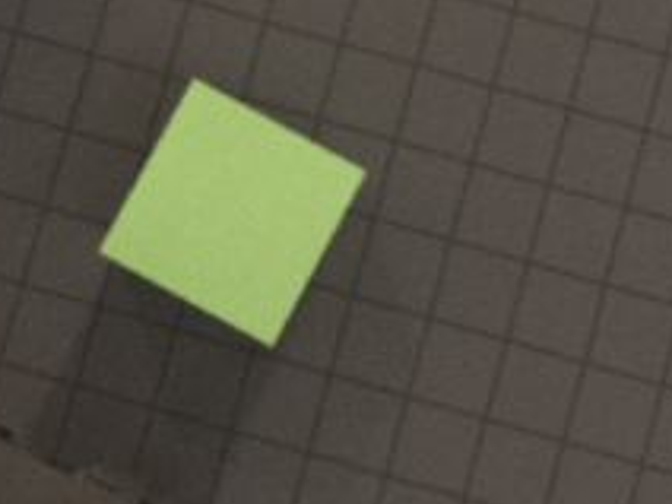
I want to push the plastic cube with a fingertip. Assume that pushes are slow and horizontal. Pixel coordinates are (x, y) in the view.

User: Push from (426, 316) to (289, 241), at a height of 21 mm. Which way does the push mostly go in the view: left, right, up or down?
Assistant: left

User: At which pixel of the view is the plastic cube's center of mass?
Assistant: (236, 212)

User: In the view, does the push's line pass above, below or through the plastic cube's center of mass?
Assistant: Through it

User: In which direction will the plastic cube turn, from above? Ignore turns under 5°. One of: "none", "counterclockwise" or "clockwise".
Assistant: none
